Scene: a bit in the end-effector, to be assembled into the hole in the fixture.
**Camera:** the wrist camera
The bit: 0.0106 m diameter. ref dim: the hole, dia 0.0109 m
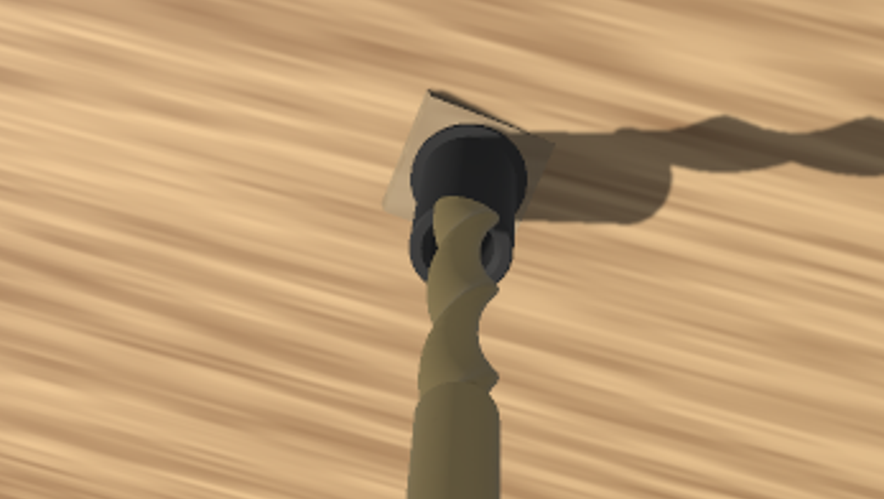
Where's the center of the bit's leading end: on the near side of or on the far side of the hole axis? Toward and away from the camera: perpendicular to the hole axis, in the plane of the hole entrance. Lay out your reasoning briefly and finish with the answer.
Leading end at (466, 212), hole at (461, 250)
Gap along the axis ≈ 0.3 mm
Pushed straight in, it lands at (466, 211)
Its miss has a component of 38.9 px to the near side
Scale that way ≈ 5.63 px/mm
Offset = 38.9 / 5.63 = 6.9 mm
Answer: near side

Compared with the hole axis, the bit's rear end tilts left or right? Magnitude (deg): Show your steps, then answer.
Leading end at (466, 212)
50 mm back along its center line: (459, 356)
If it were straight, that would be at (451, 357)
The difference has a component of 8.4 px right
At about 7.54 px/mm, that's 8.4 / 7.54 = 1.1 mm
Its rear end leans asin(1.1 / 50) = 1° that way, so its leading end points left
Answer: right, 1 degree

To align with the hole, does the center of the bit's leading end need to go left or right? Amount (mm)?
left, 0.2 mm

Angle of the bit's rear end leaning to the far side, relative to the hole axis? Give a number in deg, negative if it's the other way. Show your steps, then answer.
If it were straight, the bit would be seen about 23° from end-on
It's seen about 23° from end-on
Its rear end leans 23 - 23 = 0°
Answer: 0
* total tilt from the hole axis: 1 degree
